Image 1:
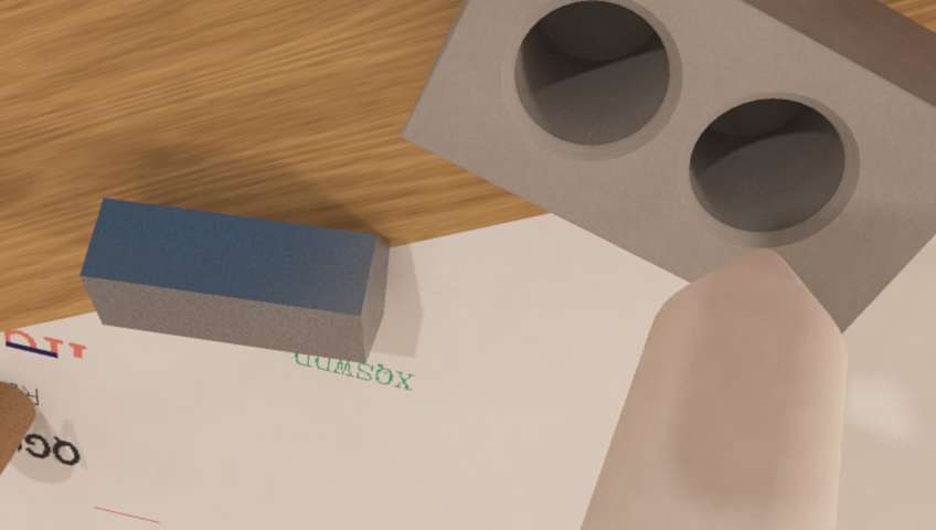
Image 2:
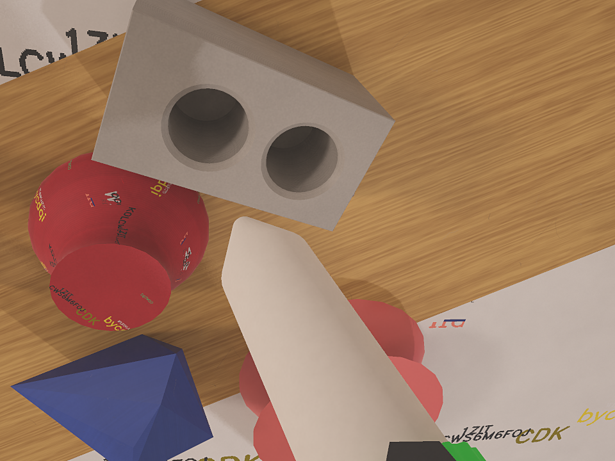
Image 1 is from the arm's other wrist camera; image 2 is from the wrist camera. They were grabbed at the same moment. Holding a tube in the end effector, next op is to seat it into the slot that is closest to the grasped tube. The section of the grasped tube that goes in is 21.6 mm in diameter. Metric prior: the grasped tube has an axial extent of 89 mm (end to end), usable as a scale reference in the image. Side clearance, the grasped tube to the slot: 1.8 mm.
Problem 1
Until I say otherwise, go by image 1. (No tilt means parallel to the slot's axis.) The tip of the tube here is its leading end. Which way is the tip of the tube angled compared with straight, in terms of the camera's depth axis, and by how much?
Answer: Away from the camera, 4°
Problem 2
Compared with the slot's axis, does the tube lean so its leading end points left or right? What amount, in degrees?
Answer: 11 degrees right
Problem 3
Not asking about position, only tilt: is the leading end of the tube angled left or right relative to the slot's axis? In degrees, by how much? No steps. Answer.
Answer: 11 degrees right
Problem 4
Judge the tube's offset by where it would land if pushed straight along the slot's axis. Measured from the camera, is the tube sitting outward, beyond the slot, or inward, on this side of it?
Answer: Inward
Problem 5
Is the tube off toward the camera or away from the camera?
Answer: toward the camera
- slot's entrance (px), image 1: (767, 173)
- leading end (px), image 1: (763, 267)
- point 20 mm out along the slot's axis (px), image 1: (780, 237)
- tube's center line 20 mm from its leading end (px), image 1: (744, 359)
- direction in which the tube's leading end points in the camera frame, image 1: [0.34, -0.51, 0.79]
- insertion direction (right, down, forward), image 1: [0.15, -0.55, 0.82]
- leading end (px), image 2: (243, 225)
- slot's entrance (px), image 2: (209, 130)
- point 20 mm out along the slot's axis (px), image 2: (212, 157)
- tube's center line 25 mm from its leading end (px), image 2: (276, 285)
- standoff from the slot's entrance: 42.5 mm
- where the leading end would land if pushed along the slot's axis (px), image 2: (230, 154)
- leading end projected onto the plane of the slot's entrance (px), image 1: (738, 122)
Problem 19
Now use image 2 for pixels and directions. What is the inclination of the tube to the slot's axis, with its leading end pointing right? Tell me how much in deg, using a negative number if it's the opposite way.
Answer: -11
